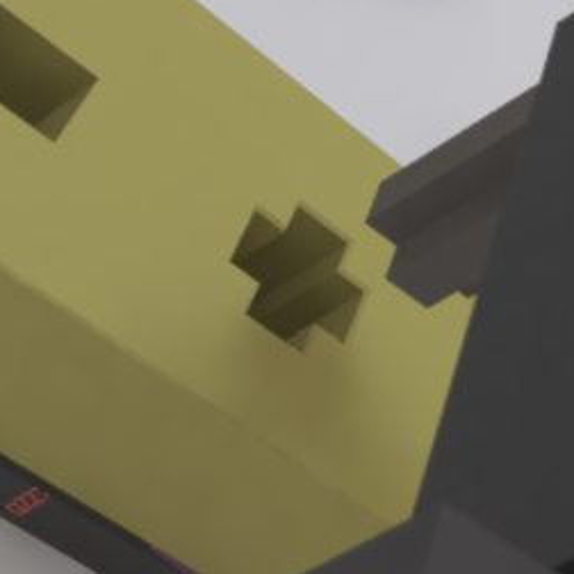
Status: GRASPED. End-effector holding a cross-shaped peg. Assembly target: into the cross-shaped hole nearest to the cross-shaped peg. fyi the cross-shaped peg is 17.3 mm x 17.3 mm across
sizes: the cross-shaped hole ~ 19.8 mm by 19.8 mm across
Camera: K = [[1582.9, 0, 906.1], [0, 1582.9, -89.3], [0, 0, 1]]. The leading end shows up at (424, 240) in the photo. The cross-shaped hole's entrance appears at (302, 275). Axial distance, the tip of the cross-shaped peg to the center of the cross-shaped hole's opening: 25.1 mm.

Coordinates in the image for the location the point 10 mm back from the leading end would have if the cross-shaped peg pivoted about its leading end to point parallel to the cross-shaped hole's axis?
(479, 207)
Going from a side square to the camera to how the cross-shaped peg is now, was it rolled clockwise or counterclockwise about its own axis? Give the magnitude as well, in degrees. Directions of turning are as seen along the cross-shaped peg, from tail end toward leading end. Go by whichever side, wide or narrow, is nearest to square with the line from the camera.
counterclockwise, 31 deg
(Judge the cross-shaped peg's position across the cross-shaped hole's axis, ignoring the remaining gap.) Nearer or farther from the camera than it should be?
nearer
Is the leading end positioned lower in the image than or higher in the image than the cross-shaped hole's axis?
lower
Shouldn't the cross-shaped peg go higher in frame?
Yes
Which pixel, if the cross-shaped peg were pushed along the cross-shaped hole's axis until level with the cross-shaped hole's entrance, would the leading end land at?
(293, 319)
